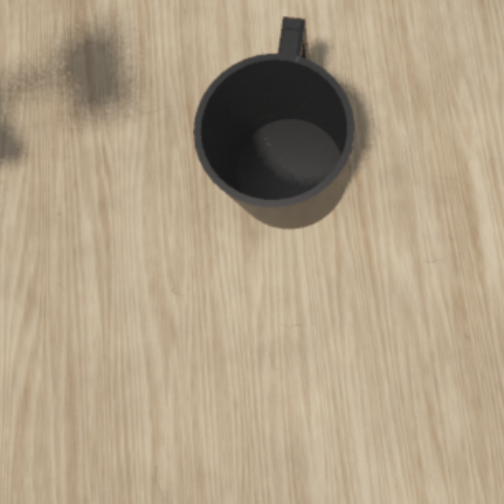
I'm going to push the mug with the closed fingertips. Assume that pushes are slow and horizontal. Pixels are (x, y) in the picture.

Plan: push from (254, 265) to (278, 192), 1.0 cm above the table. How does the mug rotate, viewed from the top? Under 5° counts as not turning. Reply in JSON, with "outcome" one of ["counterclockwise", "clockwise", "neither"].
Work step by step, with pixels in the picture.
In the picture, it goes mostly up.
The center of mass is at (285, 145). Projected to the push's height, it's at (290, 158).
The push's line passes through the center of mass.
Pushing up, through the center of mass, slides it with almost no turn.
Answer: {"outcome": "neither"}
